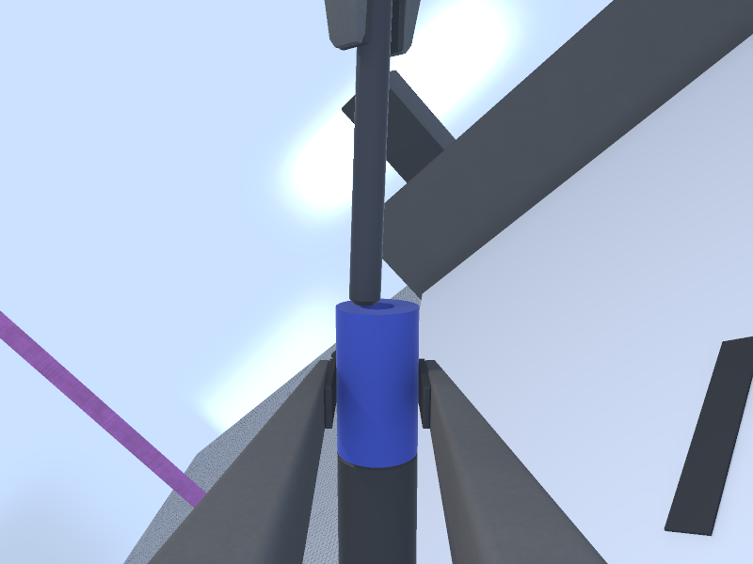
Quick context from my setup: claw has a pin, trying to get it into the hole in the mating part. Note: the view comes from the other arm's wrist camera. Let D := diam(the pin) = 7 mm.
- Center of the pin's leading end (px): [364, 303]
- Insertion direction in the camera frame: [0.00, 0.99, 0.15]
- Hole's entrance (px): [377, 306]
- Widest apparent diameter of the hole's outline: 35 px
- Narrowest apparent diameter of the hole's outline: 7 px

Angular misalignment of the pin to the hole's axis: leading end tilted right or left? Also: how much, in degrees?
Left, 2°

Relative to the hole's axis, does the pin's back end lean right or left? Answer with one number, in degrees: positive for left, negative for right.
-2

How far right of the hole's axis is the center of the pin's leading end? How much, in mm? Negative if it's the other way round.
-3
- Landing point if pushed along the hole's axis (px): [364, 304]
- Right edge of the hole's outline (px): [394, 306]
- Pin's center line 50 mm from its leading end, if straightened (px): [363, 68]
